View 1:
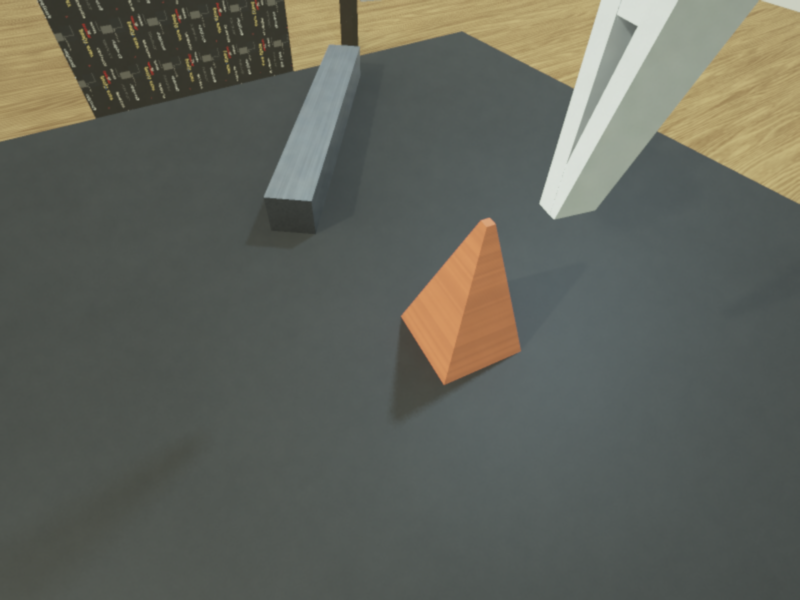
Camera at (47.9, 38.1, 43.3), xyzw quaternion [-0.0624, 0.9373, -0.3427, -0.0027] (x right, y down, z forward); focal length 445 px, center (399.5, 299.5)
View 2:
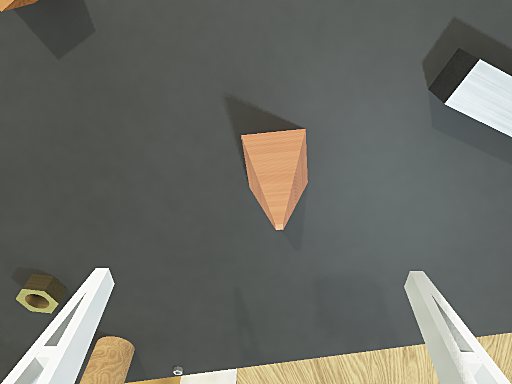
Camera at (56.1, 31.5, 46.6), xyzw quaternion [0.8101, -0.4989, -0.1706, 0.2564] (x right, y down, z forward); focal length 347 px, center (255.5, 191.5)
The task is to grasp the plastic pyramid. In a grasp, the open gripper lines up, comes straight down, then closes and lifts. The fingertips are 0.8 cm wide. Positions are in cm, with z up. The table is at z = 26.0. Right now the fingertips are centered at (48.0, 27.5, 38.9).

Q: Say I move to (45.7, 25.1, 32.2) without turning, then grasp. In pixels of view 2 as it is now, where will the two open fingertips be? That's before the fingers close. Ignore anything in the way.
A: (191, 218) and (372, 219)

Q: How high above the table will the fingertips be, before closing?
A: 6.2 cm

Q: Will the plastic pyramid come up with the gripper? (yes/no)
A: yes
